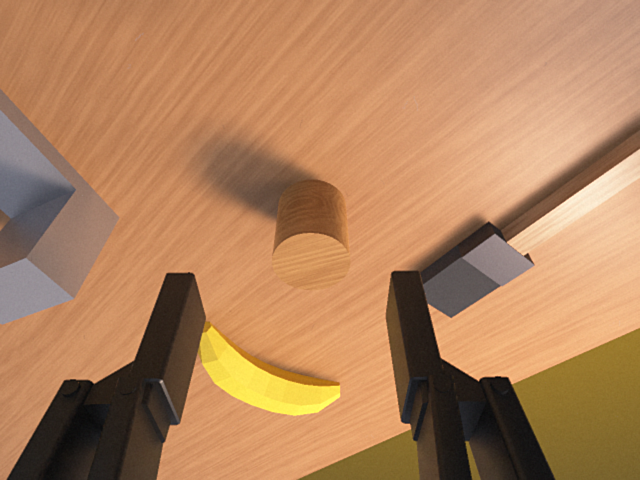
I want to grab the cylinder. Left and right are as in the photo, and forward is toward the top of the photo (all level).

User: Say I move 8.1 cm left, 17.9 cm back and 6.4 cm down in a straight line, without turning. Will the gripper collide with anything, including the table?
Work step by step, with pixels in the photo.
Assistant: Path of the gripper's tip: [294, 295] to [195, 398]
Height above the table: 11.9 cm to 5.5 cm
Nothing is in the way.
Answer: No.
